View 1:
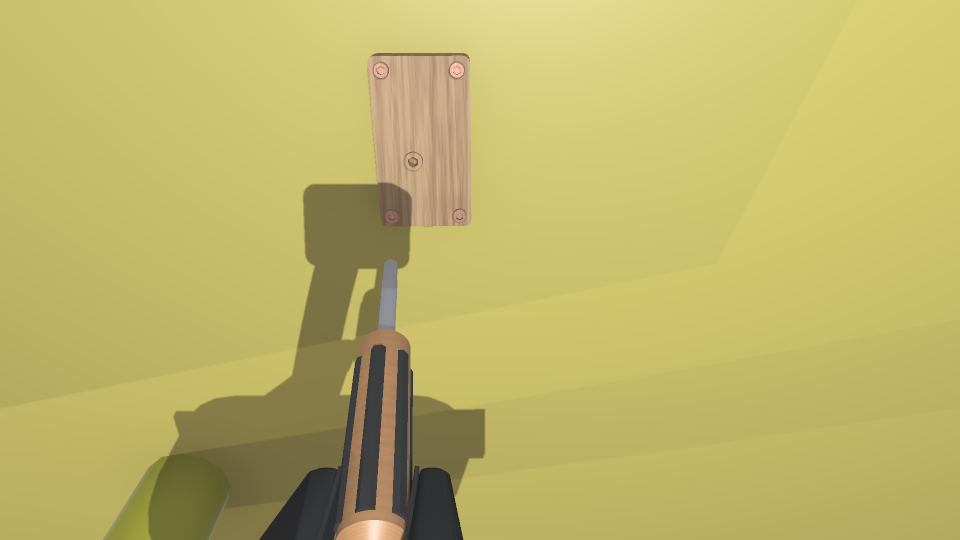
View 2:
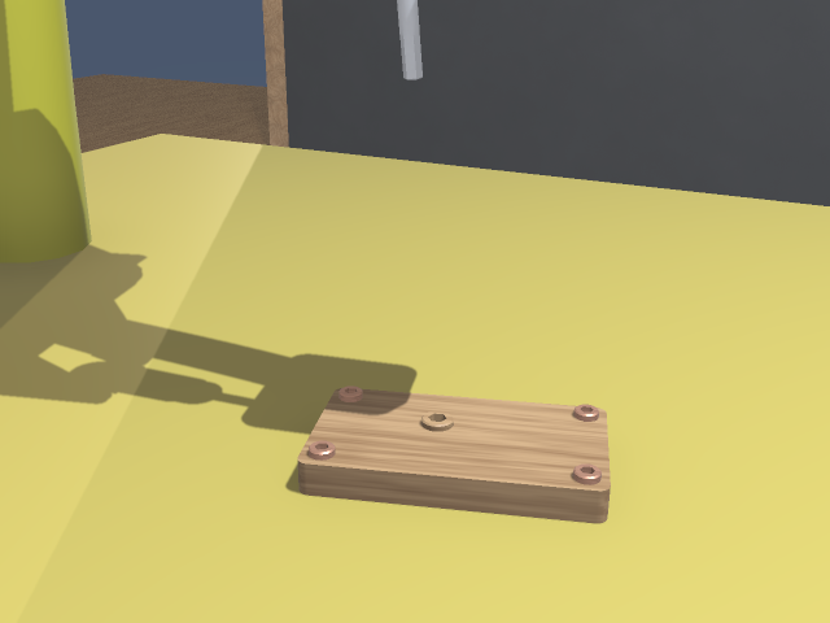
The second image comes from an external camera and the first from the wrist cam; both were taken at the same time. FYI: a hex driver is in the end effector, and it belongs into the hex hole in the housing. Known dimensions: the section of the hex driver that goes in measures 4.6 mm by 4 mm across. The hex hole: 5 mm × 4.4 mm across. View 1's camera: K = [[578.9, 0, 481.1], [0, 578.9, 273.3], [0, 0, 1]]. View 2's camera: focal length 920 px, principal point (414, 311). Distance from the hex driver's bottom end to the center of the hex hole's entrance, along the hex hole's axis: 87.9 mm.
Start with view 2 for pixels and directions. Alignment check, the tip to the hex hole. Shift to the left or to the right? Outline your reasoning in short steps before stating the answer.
Tip at (413, 78), hex hole at (437, 417)
Gap along the axis ≈ 87.9 mm
Pushed straight in, it lands at (412, 414)
Its miss has a component of 25.4 px to the left
Scale that way ≈ 3.75 px/mm
Offset = 25.4 / 3.75 = 6.8 mm
Answer: right

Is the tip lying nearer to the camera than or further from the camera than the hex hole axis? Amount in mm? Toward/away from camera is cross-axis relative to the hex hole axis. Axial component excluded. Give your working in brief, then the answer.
View 2: tip at (413, 78), hex hole at (437, 417)
View 1: tip at (391, 264), hex hole at (413, 162)
Let g be the gap along the axis, d the offset away from view 2's camera, and s the offset to the right in view 2
s ≈ -6.8 mm
In view 2 it looks 78.2 mm out along the axis: 0.88 g + 0.47 d + 0.01 s = 78.2
In view 1 it looks 1.6 mm across the axis (right is positive): -0.9 d - 0.44 s = 1.6
Solving: g = 88.1 mm, d = 1.5 mm
Answer: further, 1.5 mm

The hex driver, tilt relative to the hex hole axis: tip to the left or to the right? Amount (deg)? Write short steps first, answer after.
Tip at (413, 78)
10 mm back along its center line: (409, 33)
If it were straight, that would be at (413, 33)
The difference has a component of 3.6 px to the left
At about 4.38 px/mm, that's 3.6 / 4.38 = 0.8 mm
Its tail end leans asin(0.8 / 10) = 5° that way, so its tip points to the right
Answer: right, 5°
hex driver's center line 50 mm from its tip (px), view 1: (384, 368)
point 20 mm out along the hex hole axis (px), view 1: (409, 176)
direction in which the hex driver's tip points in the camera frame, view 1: [-0.10, -0.52, 0.85]
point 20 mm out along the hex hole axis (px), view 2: (438, 348)
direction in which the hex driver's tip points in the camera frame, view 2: [0.08, 0.90, 0.42]
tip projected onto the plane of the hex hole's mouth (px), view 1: (412, 177)

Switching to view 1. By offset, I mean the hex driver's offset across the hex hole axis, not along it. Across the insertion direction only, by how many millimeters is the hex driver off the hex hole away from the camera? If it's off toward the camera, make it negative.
+6.8 mm

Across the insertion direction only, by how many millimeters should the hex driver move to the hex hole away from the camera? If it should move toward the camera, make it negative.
-6.8 mm
